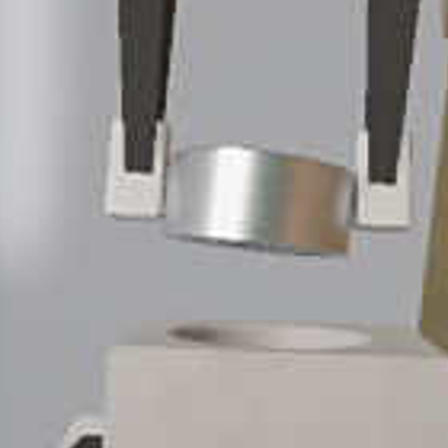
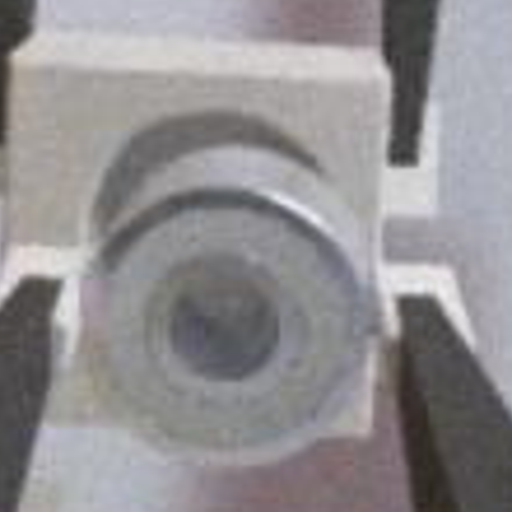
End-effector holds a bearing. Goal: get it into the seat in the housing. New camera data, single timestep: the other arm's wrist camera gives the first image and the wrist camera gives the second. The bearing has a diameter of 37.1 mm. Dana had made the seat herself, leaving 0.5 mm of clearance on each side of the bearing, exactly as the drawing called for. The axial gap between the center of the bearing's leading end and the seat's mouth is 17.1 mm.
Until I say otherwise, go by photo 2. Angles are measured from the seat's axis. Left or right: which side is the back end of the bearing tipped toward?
Left
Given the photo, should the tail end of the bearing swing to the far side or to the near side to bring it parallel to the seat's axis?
near side
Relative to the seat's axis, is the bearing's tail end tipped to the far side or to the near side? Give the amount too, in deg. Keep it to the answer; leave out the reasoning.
4 degrees to the far side
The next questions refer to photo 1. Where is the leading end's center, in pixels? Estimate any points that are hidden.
(254, 246)
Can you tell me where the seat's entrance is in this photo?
(270, 334)
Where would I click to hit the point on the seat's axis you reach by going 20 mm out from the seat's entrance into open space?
(275, 232)
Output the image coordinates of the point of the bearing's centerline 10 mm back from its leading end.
(260, 196)
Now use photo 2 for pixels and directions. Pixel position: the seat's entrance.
(211, 238)
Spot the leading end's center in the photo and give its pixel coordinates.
(235, 277)
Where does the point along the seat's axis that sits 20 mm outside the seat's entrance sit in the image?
(206, 282)
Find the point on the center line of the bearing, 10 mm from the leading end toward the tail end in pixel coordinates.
(228, 308)
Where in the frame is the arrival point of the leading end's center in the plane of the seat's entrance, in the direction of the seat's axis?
(237, 240)
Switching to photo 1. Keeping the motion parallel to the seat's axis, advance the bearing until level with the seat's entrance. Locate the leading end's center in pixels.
(250, 333)
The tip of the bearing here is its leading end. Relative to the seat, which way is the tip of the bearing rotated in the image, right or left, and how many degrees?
Left, 4 degrees
